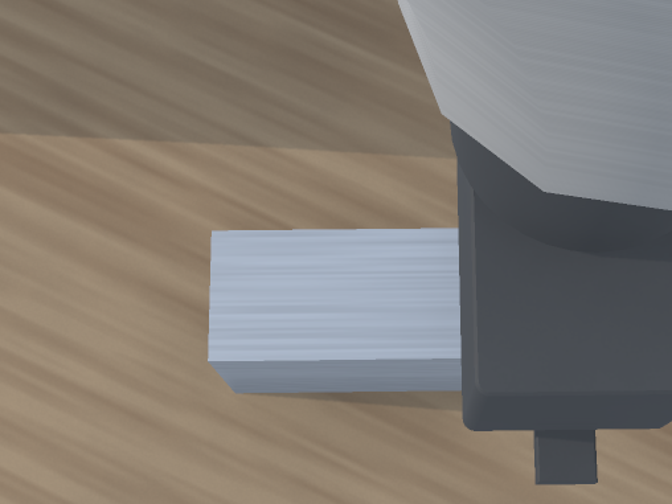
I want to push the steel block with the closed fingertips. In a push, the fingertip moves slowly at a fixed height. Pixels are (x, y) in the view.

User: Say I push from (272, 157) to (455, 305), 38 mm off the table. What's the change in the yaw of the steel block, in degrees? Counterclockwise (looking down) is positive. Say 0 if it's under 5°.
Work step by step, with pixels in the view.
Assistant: In the view, it goes mostly right.
The center of mass is at (348, 315). Projected to the push's height, it's at (347, 307).
The push's line passes above the center of mass.
Pushing right, above the center of mass, turns it clockwise.
Answer: -28
